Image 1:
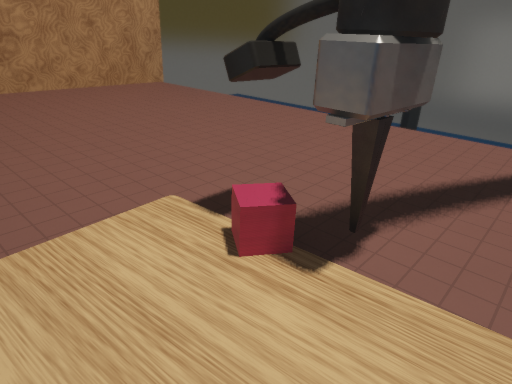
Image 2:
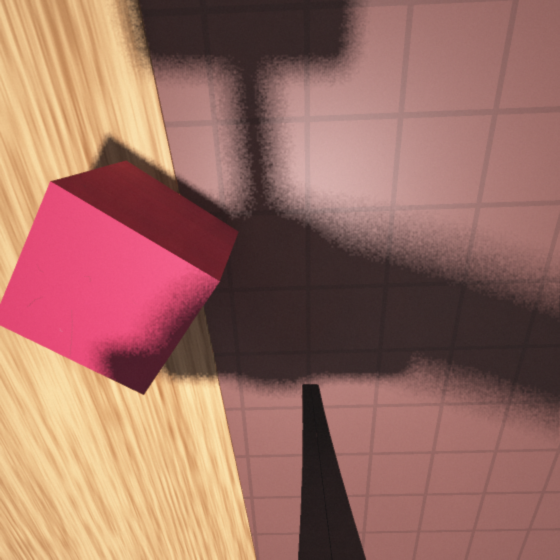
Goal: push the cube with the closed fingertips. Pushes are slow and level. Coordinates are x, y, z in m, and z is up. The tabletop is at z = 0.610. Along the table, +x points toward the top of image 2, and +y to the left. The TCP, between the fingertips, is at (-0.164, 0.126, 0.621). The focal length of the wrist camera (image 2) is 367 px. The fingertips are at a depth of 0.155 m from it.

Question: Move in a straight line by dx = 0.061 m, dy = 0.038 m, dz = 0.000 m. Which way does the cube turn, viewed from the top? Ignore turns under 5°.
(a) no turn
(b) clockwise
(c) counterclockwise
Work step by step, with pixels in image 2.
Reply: The push goes from (310, 388) to (208, 249).
In image 2, it goes mostly up.
The center of mass is at (134, 269). Projected to the push's height, it's at (146, 257).
The push's line passes right of the center of mass.
Pushing up, right of the center of mass, turns it counterclockwise.
Answer: c

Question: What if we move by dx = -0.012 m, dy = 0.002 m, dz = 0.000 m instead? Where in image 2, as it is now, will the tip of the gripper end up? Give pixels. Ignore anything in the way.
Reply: (304, 409)

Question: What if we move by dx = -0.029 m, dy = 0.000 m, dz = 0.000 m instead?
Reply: (307, 439)

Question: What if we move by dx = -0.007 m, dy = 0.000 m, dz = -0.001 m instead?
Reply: (309, 399)
